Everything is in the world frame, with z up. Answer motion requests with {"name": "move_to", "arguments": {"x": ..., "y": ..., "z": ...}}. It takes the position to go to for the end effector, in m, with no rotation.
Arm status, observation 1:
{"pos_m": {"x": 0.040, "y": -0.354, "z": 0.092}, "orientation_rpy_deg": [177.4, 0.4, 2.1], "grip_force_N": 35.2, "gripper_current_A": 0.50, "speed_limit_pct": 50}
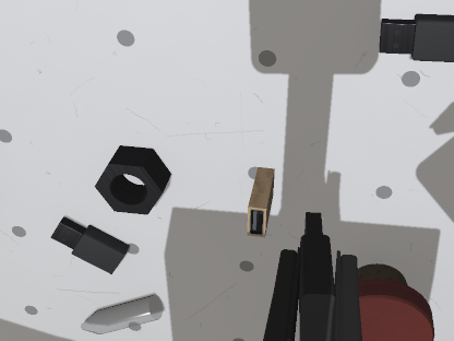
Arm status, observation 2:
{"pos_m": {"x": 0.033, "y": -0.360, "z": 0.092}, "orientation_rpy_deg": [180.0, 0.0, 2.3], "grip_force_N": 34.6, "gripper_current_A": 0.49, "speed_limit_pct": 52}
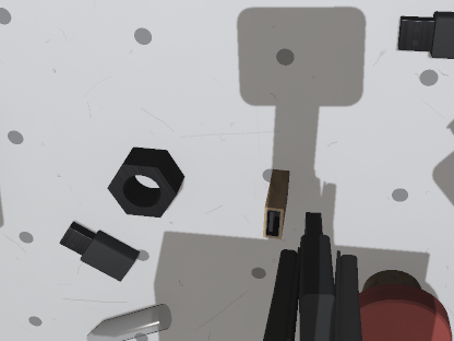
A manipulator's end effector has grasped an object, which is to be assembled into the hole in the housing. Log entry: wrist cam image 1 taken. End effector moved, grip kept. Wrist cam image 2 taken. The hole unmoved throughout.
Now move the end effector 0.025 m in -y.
{"name": "move_to", "arguments": {"x": 0.033, "y": -0.385, "z": 0.092}}
